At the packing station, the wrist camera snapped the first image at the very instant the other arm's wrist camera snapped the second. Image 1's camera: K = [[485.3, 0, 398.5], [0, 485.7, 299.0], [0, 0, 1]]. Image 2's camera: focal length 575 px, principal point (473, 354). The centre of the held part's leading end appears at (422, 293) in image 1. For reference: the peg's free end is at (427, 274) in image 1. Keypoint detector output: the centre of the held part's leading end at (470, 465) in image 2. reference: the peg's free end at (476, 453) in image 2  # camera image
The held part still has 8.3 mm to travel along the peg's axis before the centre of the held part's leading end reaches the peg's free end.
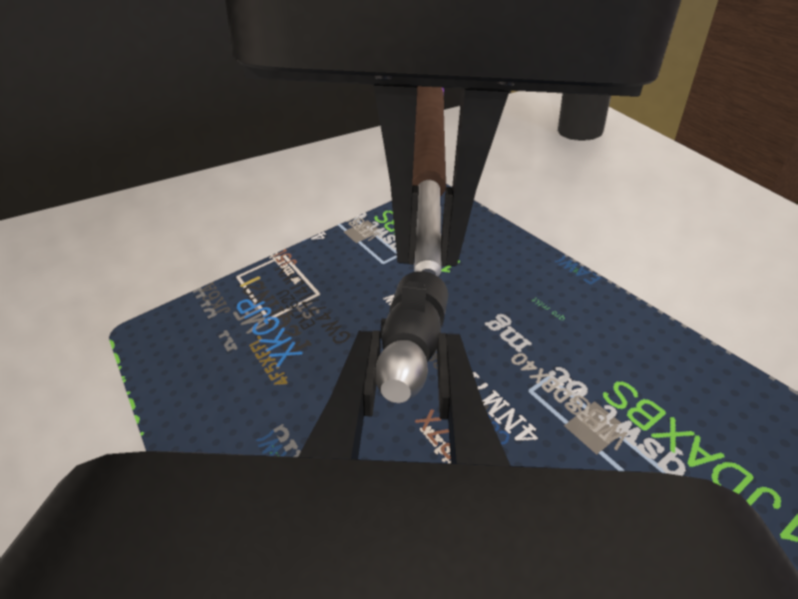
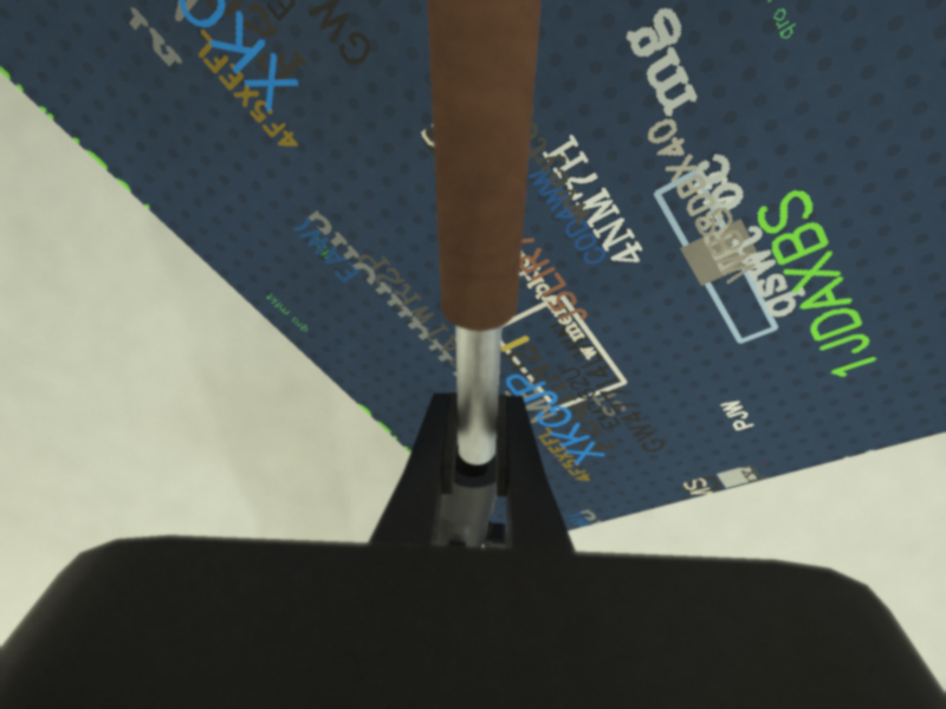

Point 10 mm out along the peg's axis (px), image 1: (427, 294)
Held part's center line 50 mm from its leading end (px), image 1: (396, 386)
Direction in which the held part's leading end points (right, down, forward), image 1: [0.18, -0.51, 0.84]
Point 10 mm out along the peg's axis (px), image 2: (476, 473)
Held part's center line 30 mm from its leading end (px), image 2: (455, 540)
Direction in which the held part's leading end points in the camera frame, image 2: [0.16, -0.87, -0.47]
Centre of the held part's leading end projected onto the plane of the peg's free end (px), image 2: (470, 448)
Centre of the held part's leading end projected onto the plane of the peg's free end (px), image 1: (422, 276)
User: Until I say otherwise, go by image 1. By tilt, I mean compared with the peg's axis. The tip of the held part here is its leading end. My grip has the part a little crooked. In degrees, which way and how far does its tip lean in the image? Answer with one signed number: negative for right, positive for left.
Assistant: -7°
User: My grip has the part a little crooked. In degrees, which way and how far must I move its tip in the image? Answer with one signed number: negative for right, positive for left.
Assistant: 7°
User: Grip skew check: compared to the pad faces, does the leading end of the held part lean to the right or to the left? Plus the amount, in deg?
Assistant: Right, 8°
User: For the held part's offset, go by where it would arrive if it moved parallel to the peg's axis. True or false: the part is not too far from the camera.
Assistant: False
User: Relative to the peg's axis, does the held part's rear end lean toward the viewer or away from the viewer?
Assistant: Toward
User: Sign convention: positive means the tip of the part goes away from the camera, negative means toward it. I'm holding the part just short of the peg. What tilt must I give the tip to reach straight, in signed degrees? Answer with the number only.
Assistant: -18
